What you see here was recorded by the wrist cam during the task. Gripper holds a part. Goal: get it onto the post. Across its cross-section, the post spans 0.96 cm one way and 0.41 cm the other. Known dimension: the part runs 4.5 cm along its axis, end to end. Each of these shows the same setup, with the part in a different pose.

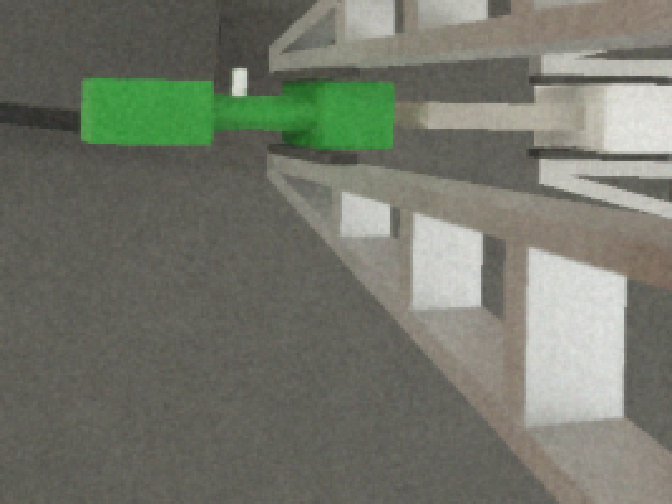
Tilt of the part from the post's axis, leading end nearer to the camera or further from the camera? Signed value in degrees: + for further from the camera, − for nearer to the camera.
0
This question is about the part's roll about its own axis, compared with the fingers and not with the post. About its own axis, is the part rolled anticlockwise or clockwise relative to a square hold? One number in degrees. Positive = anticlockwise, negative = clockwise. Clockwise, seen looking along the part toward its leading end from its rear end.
0
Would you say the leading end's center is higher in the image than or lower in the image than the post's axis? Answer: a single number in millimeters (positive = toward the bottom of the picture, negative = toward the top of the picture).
0
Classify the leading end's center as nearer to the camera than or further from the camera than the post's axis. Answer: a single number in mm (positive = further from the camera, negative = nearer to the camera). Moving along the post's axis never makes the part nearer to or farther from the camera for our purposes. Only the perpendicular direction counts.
0
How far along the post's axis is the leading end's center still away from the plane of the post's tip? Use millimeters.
7 mm

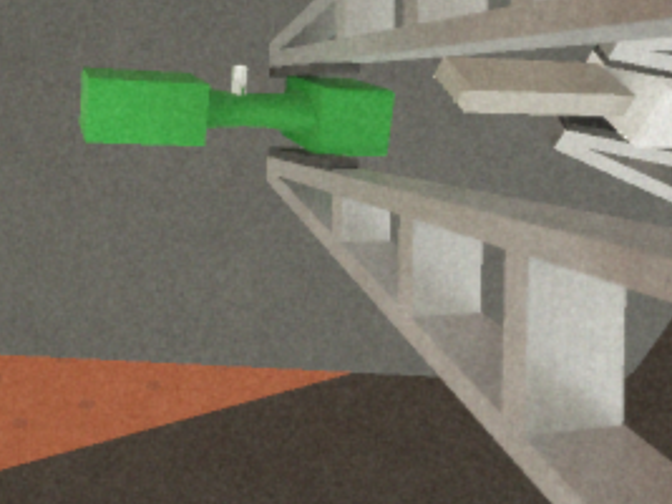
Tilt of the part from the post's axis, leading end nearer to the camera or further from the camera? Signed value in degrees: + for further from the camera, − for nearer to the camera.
-2
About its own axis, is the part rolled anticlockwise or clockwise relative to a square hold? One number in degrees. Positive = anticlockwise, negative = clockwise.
-9
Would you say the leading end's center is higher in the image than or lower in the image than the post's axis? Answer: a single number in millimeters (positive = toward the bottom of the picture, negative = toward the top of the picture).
5
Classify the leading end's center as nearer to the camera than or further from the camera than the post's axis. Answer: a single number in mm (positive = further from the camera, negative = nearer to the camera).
5
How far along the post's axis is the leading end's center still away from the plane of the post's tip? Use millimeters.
11 mm

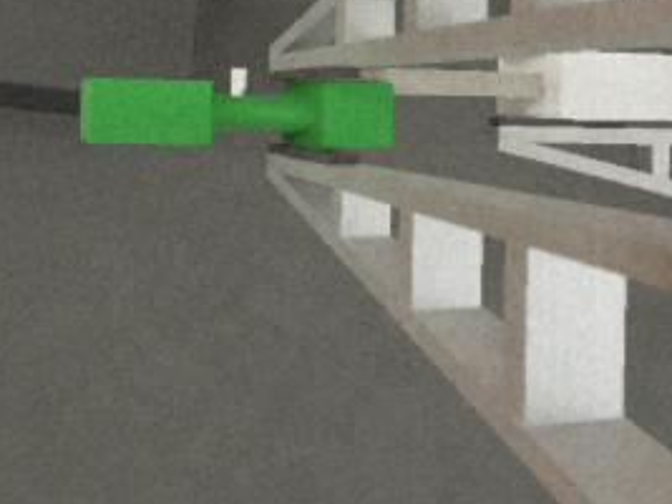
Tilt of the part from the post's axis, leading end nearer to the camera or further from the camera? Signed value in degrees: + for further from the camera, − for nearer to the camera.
0
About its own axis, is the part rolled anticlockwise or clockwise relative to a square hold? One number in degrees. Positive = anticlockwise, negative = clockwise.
0
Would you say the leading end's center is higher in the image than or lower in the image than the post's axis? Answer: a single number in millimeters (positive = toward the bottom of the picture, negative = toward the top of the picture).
5
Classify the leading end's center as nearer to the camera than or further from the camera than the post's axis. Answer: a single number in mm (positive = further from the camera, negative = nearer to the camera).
-4
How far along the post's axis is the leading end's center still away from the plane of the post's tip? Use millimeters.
2 mm

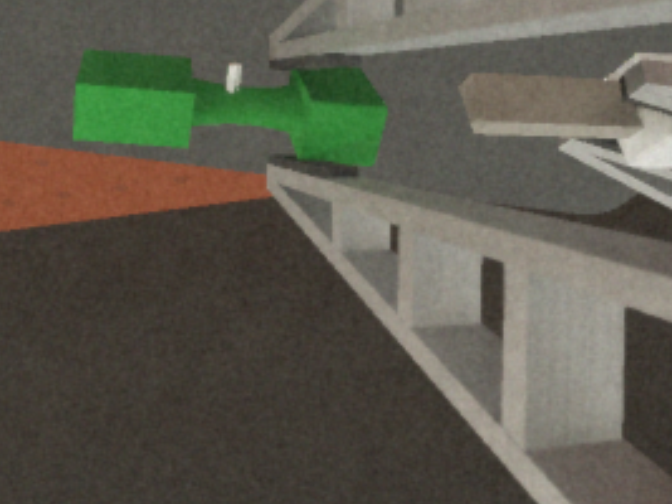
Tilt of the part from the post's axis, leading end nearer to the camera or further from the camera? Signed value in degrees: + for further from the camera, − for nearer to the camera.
-7
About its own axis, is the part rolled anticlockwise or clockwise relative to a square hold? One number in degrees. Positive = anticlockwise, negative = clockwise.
-25
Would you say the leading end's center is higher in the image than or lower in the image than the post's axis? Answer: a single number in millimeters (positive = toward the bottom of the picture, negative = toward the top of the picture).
3
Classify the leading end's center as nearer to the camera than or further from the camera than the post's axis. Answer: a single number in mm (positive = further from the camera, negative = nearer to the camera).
-4
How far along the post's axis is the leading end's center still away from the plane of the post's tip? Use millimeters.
20 mm

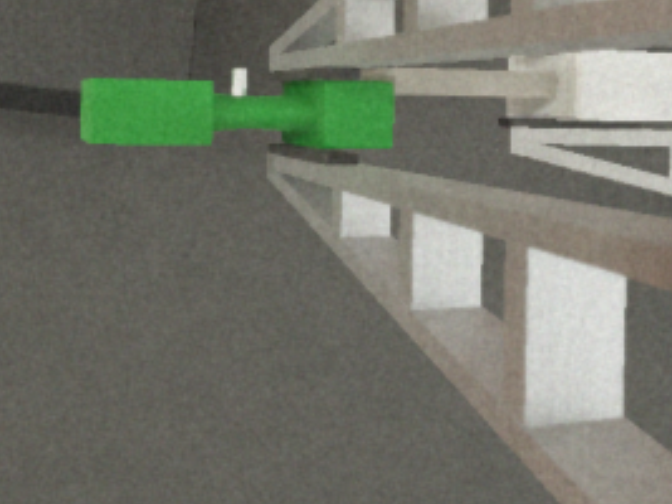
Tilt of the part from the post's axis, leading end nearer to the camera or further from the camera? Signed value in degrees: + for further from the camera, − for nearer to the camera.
0
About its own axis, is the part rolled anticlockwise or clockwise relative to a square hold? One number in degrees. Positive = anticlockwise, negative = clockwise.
0
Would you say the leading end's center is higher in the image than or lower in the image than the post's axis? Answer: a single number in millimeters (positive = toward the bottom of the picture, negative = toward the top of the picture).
5
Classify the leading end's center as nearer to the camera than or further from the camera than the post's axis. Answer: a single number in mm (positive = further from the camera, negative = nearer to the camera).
0
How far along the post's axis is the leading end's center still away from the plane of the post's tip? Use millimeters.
1 mm

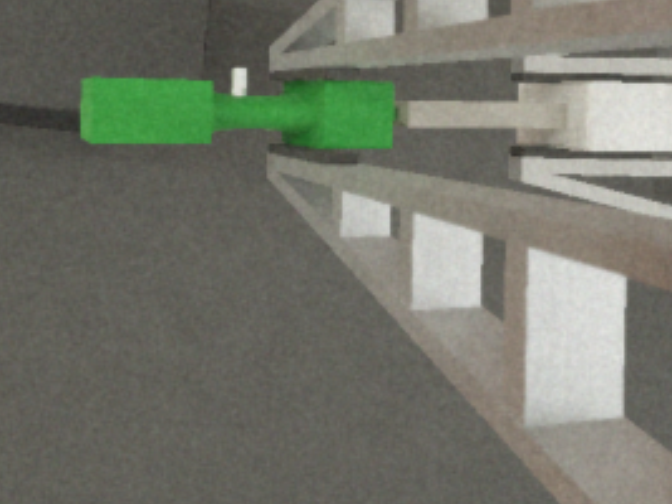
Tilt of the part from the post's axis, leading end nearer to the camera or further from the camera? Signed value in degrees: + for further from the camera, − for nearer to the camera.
0
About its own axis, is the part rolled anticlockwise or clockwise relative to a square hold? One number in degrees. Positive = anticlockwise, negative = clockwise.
0
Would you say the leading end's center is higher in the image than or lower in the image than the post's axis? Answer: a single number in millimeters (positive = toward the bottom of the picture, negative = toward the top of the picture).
0
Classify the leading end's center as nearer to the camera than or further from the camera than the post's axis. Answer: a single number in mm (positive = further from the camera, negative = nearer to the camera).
0
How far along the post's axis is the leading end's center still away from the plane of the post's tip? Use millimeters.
3 mm

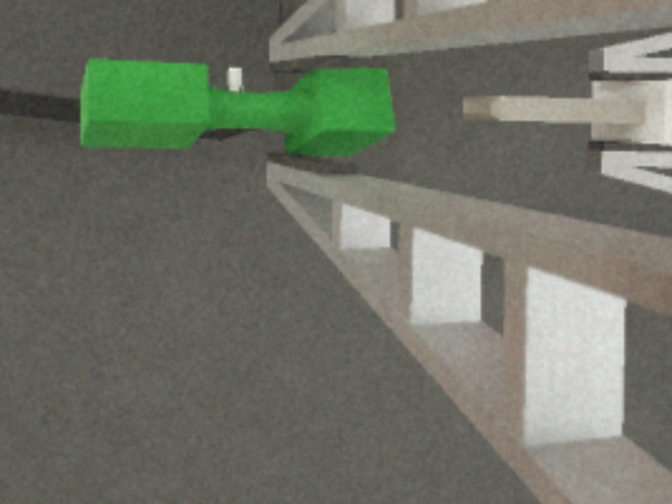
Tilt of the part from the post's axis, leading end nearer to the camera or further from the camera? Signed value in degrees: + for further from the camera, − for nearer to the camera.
-1
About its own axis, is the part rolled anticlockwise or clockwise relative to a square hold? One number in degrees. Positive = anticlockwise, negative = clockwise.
19
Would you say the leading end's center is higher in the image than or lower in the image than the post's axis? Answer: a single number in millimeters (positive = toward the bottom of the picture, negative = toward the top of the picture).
1
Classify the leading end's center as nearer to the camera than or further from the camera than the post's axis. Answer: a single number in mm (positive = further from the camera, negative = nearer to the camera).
-5
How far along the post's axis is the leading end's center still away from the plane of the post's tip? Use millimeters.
23 mm

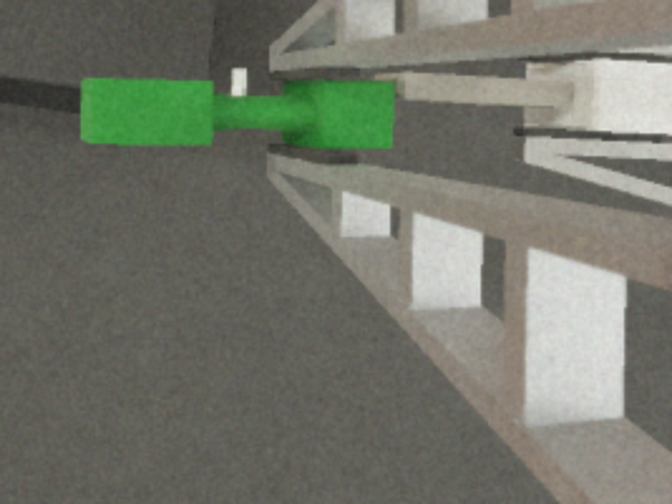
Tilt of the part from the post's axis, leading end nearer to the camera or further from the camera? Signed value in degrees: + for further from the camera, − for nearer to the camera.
3
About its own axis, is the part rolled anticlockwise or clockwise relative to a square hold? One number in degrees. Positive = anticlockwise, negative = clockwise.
0
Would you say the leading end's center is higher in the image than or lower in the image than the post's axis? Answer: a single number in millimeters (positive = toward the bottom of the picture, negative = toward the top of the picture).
5
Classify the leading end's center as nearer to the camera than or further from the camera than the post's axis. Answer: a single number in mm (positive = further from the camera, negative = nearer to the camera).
1
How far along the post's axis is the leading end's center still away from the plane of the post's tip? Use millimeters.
2 mm
